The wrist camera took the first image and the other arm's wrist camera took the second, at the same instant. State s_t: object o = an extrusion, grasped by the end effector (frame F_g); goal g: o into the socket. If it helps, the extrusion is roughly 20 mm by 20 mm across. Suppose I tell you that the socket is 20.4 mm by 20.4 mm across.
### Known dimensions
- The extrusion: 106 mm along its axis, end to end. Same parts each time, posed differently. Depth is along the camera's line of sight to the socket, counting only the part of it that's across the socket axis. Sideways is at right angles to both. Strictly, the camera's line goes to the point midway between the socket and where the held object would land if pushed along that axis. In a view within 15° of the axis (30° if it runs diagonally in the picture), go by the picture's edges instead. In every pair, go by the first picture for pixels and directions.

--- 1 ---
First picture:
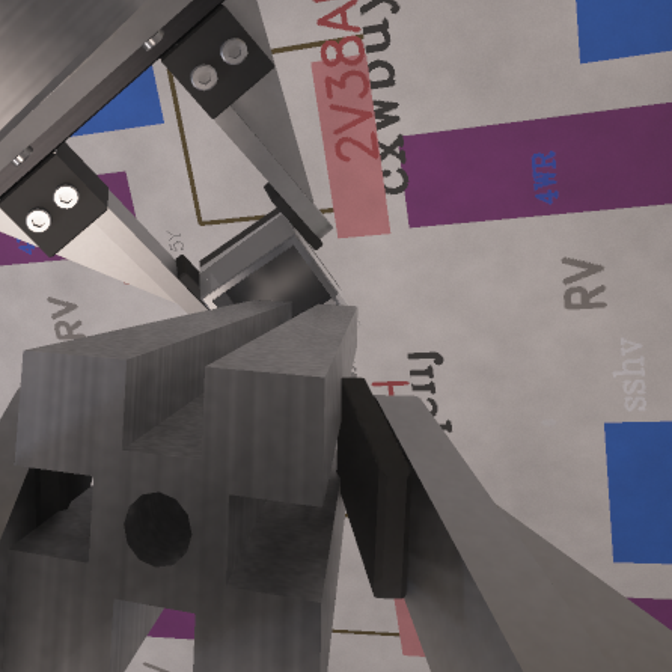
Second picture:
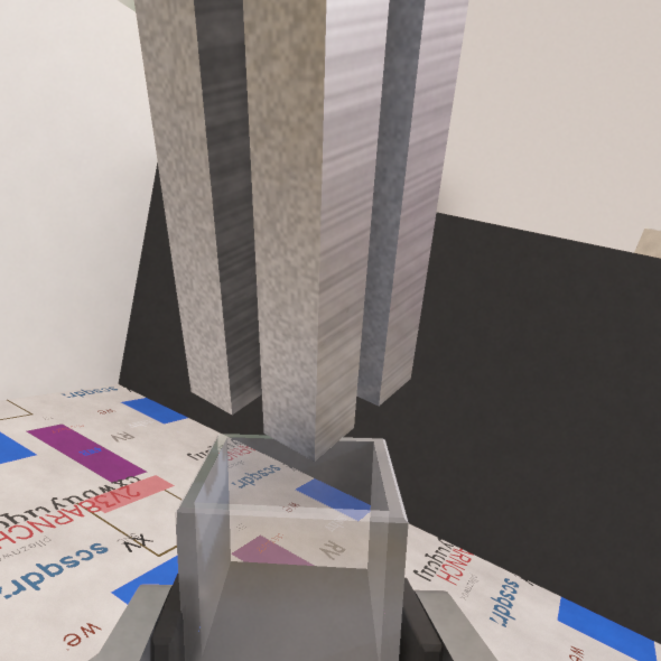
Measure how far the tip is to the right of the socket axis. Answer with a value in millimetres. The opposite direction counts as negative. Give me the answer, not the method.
1.6

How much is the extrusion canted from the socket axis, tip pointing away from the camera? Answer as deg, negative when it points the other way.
21

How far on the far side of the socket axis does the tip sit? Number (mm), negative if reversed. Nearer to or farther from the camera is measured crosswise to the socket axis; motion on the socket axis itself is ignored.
6.4

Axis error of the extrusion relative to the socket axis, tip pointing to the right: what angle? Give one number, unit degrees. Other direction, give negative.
7

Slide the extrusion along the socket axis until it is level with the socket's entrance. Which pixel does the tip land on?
(297, 337)

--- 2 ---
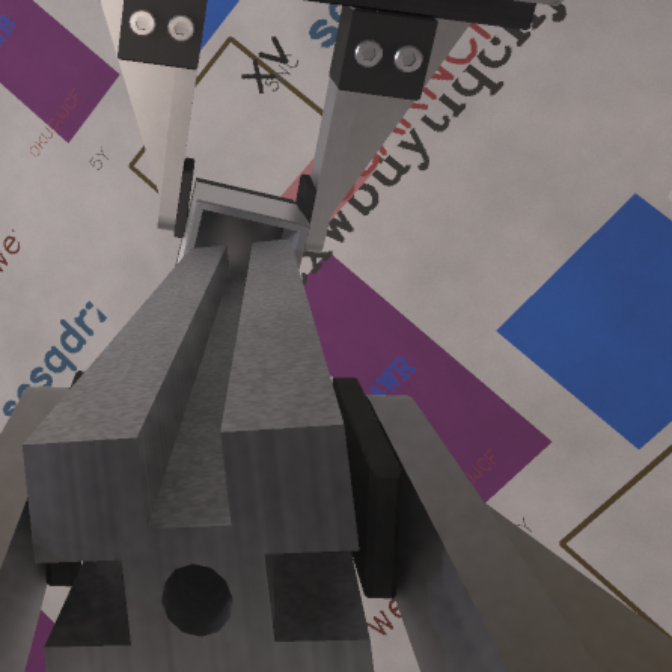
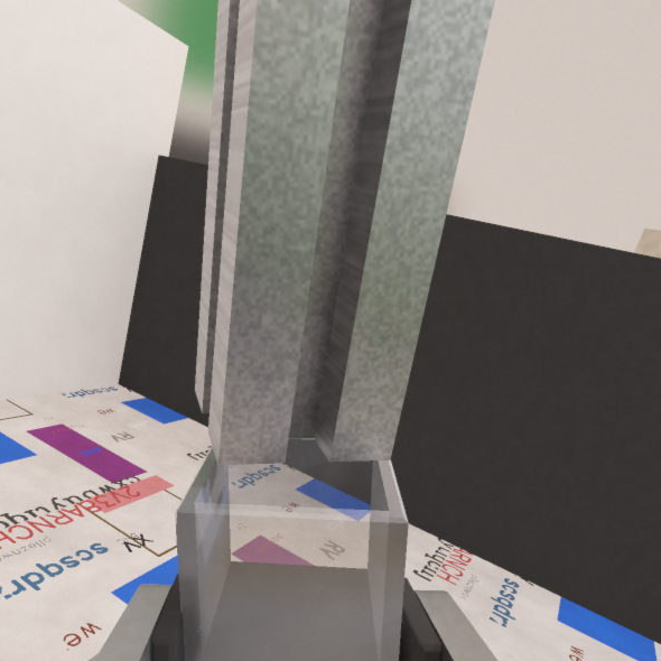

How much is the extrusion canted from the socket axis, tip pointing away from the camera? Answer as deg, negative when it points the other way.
9

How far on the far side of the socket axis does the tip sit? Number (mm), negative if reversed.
4.0

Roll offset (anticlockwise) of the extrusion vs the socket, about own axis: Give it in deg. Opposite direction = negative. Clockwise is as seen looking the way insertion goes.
20

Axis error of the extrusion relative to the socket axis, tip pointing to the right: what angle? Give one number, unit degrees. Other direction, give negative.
4

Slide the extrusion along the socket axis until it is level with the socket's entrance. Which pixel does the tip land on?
(244, 286)

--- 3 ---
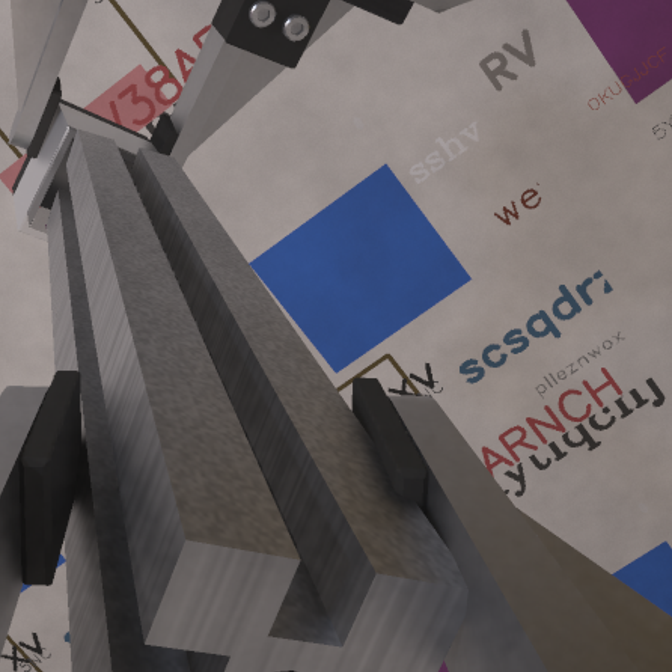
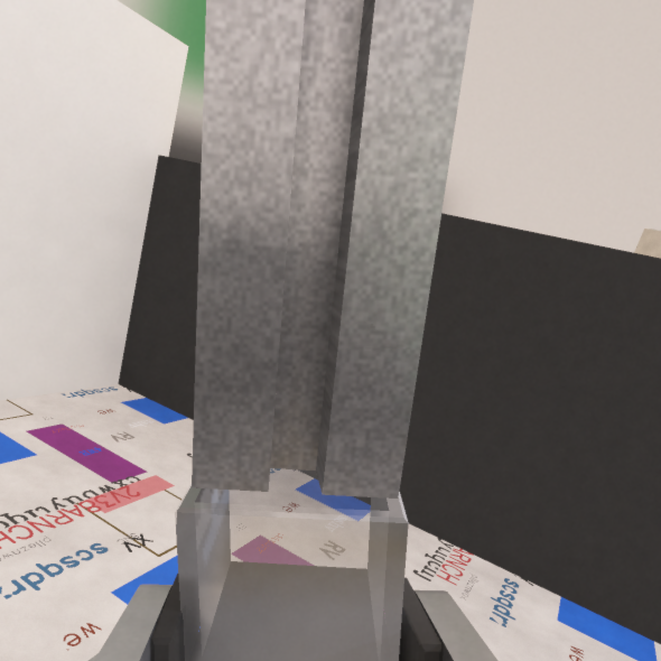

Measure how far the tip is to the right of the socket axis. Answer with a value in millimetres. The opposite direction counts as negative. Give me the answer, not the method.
3.4

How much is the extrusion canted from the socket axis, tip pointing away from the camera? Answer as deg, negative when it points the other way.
3

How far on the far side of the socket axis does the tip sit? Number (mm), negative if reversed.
-2.2

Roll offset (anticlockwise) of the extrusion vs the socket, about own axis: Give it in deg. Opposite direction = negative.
8

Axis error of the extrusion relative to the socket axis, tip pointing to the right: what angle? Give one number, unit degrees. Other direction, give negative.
3

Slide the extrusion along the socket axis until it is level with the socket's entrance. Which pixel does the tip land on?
(107, 184)

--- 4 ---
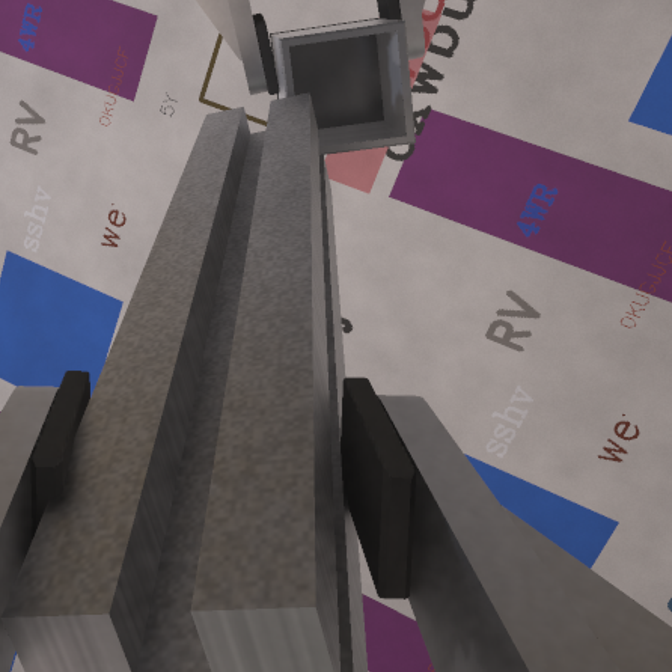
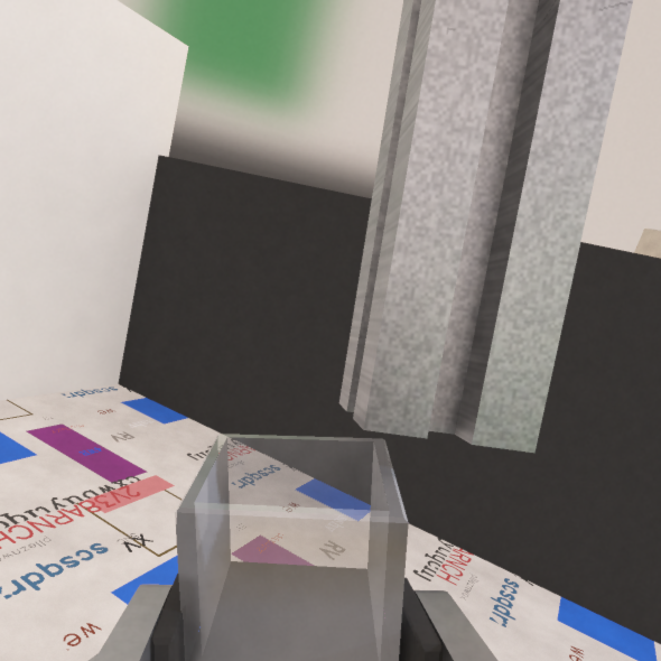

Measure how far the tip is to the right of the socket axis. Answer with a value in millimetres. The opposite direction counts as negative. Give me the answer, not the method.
-15.0

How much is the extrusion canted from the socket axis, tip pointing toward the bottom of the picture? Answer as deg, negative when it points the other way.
-10

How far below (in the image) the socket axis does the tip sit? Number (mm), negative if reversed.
11.6

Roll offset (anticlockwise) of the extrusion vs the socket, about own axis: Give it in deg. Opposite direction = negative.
6

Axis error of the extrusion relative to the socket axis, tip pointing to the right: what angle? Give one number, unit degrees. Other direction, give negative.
6

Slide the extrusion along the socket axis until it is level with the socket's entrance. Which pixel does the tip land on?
(268, 149)
